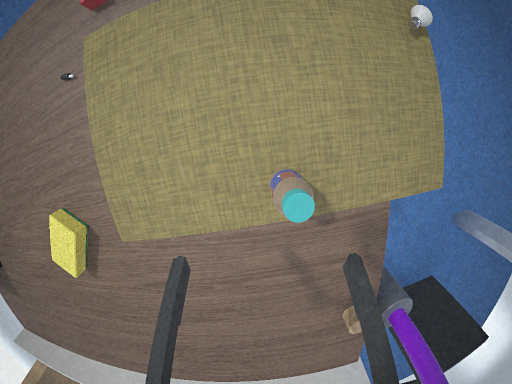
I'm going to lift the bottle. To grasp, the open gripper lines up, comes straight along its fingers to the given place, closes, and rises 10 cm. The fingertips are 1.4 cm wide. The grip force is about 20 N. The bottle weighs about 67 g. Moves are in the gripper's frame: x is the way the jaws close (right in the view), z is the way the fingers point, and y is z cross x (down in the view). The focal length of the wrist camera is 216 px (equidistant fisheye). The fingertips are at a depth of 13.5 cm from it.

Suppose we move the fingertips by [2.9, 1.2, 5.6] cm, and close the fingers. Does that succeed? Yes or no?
No
